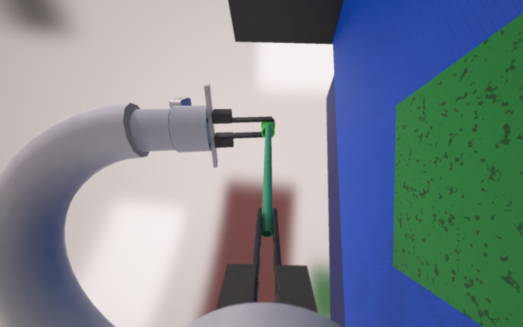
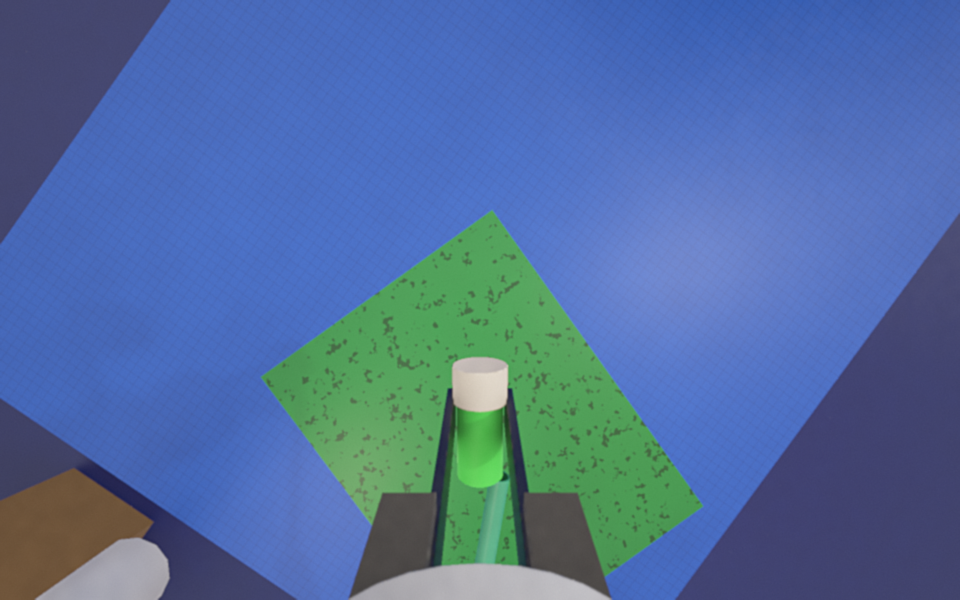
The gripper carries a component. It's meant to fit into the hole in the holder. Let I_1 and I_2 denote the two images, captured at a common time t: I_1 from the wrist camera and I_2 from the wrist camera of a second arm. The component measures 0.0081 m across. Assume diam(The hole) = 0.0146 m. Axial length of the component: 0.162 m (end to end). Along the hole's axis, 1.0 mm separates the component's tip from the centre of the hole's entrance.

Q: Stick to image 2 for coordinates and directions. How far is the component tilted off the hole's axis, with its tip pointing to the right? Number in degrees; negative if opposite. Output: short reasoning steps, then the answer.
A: Tip at (499, 475)
30 mm back along its center line: (488, 542)
If it were straight, that would be at (499, 542)
The difference has a component of 11.0 px to the left
At about 2.41 px/mm, that's 11.0 / 2.41 = 4.6 mm
Its rear end leans asin(4.6 / 30) = 9° that way, so its tip points to the right
So: 9
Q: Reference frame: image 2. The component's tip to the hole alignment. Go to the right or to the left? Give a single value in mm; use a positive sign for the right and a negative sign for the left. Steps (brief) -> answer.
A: Tip at (499, 475), hole at (480, 473)
Gap along the axis ≈ 1.0 mm
Pushed straight in, it lands at (499, 473)
Its miss has a component of 19.7 px to the right
Scale that way ≈ 2.47 px/mm
Offset = 19.7 / 2.47 = 8.0 mm
So: -8.0
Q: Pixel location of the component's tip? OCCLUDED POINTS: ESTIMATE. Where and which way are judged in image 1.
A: (268, 127)
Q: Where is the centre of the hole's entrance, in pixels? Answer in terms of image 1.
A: (268, 132)
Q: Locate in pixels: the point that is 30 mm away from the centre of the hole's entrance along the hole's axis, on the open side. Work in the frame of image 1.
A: (268, 140)
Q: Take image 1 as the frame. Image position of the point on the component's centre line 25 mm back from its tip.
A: (268, 136)
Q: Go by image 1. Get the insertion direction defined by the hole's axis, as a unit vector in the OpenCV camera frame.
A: [0.03, -0.48, 0.88]
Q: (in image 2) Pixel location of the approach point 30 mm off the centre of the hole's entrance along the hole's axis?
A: (480, 541)
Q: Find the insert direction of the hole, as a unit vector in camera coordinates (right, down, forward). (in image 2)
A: [0.00, -0.99, -0.13]
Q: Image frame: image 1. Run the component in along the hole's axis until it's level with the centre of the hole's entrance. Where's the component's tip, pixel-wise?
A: (268, 126)
